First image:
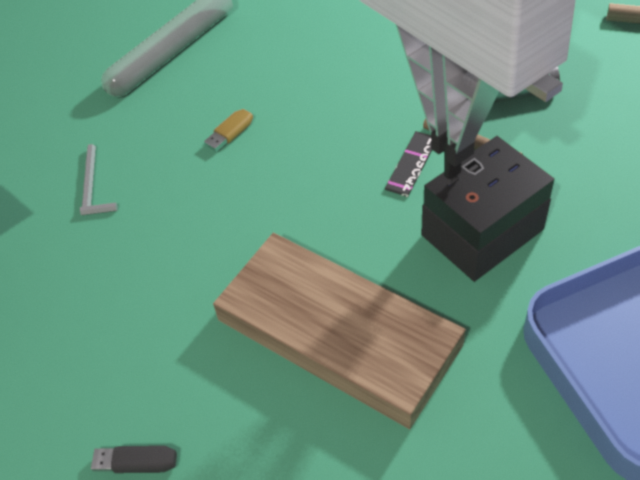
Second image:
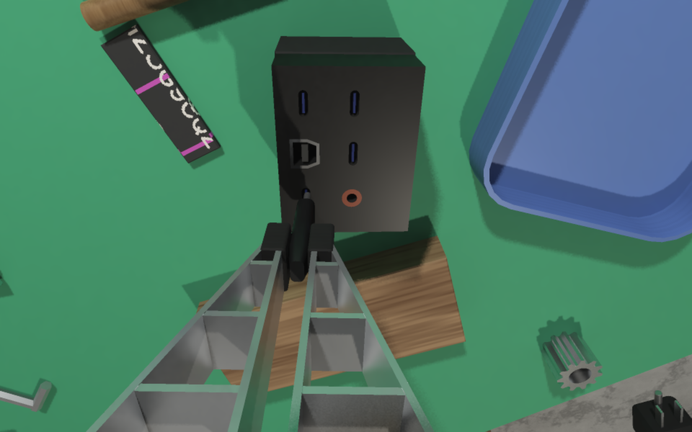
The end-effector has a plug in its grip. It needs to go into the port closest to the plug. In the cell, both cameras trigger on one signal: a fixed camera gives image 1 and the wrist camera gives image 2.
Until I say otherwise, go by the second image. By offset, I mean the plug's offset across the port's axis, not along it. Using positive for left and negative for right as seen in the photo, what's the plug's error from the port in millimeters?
-1 mm
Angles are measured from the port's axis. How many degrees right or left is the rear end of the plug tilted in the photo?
3° left.
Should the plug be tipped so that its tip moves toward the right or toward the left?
Its tip should move toward the left.
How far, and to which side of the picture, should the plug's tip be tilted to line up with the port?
3° to the left
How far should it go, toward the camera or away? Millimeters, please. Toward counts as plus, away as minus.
+1 mm
